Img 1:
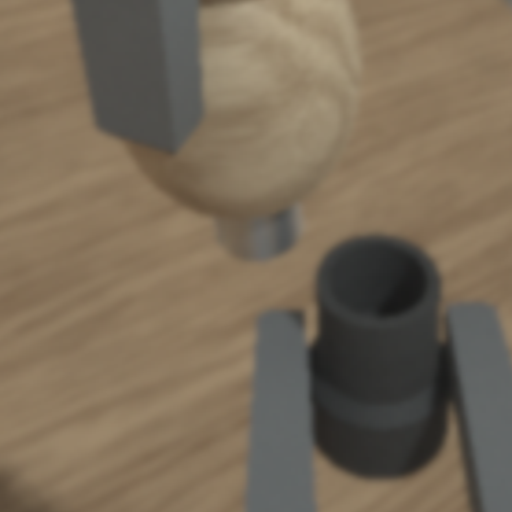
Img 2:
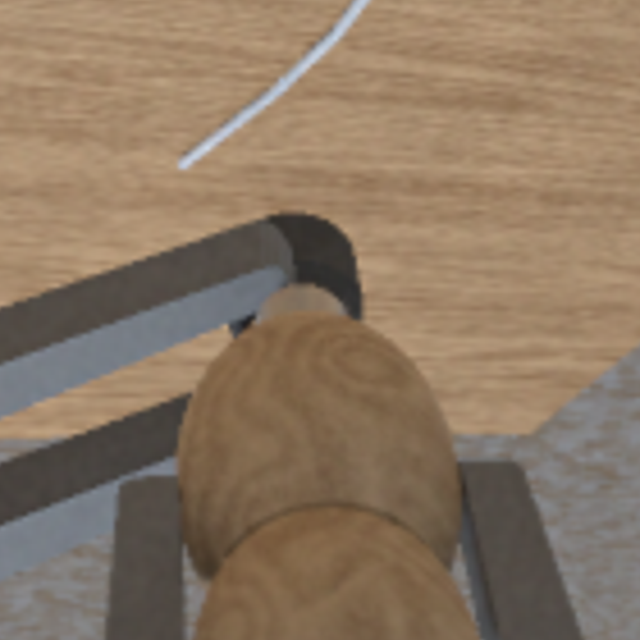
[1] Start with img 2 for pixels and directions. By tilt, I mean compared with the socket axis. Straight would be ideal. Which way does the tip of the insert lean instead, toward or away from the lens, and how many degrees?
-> Away from the lens, 5°

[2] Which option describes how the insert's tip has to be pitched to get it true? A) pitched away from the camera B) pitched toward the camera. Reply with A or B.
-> B

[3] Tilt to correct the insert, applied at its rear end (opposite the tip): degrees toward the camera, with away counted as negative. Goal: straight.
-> -5°

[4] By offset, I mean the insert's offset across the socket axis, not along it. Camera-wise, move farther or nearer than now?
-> Farther
